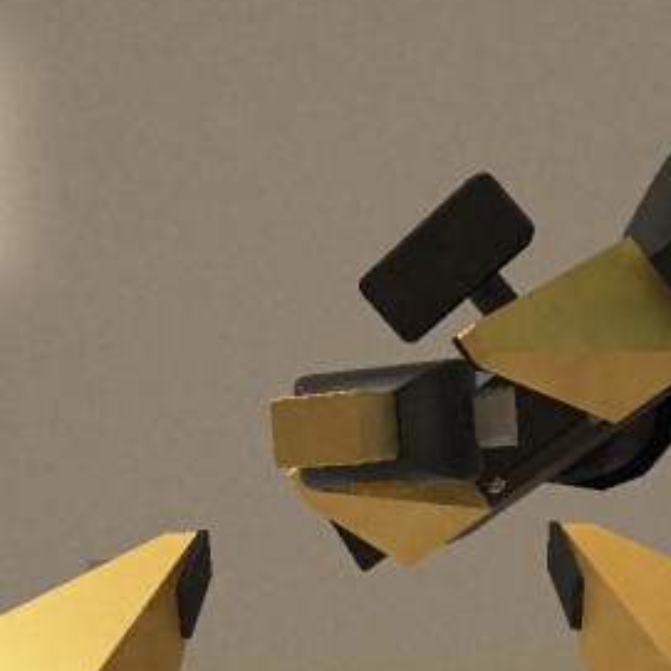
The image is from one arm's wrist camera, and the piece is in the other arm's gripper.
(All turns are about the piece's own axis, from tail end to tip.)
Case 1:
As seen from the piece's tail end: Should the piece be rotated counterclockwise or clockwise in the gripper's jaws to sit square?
clockwise
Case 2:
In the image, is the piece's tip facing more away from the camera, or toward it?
toward
